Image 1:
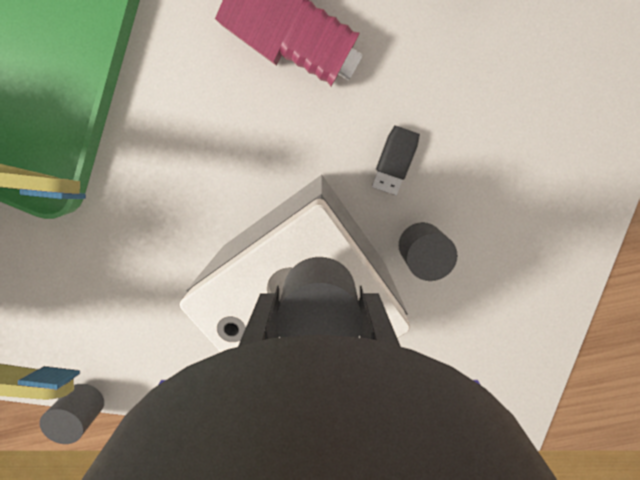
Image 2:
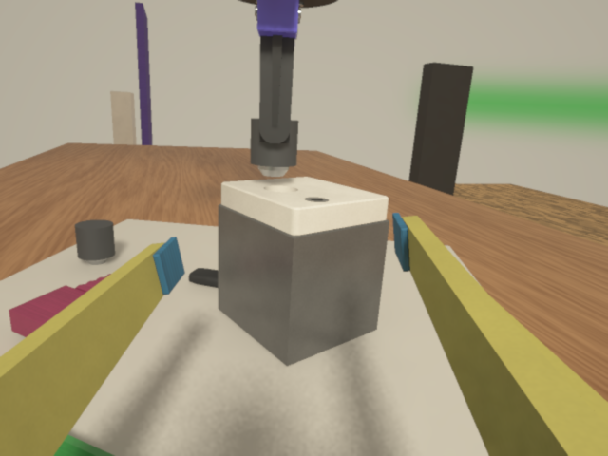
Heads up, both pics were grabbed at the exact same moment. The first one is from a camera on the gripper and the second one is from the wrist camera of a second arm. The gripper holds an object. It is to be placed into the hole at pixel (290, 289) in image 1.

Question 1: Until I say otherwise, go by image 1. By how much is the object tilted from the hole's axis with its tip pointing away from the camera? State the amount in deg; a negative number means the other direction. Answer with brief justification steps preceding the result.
If it were straight, the object would be seen about 23° from end-on
It's seen about 22° from end-on
Its tail end leans 23 - 22 = 1° towards the camera, so its tip points away from the camera
Answer: 1
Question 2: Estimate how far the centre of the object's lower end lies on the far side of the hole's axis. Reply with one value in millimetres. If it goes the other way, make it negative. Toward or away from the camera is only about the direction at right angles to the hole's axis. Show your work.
Image 1: tip at (319, 284), hole at (290, 289)
Image 2: tip at (273, 175), hole at (280, 188)
Let g be the gap along the axis, d the offset away from image 1's camera, and s the offset to the right in image 1
s ≈ 10.4 mm
In image 1 it looks -3.9 mm out along the axis: 0.41 g + 0.91 d - 0.08 s = -3.9
In image 2 it looks 7.3 mm out along the axis: 0.98 g - 0.02 d + 0.18 s = 7.3
Solving: g = 5.4 mm, d = -5.8 mm
Answer: -5.8
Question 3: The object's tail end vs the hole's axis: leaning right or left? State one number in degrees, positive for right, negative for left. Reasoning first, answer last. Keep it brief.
Tip at (319, 284)
20 mm back along its center line: (319, 308)
If it were straight, that would be at (318, 309)
The difference has a component of 0.5 px right
At about 3.2 px/mm, that's 0.5 / 3.2 = 0.2 mm
Its tail end leans asin(0.2 / 20) = 1° that way, so its tip points left
Answer: 1
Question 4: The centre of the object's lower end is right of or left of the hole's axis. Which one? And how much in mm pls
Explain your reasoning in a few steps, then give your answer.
Tip at (319, 284), hole at (290, 289)
Gap along the axis ≈ 5.4 mm
Pushed straight in, it lands at (319, 278)
Its miss has a component of 27.5 px right
Scale that way ≈ 2.65 px/mm
Offset = 27.5 / 2.65 = 10.4 mm
Answer: right, 10.4 mm
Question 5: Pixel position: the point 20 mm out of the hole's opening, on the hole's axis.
(285, 314)
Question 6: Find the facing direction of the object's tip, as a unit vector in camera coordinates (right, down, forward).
[0.00, -0.29, 0.96]
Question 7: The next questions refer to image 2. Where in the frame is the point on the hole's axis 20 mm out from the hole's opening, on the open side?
(282, 150)
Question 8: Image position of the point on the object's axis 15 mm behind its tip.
(274, 147)
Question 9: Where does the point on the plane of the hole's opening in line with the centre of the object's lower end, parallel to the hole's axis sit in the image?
(272, 184)
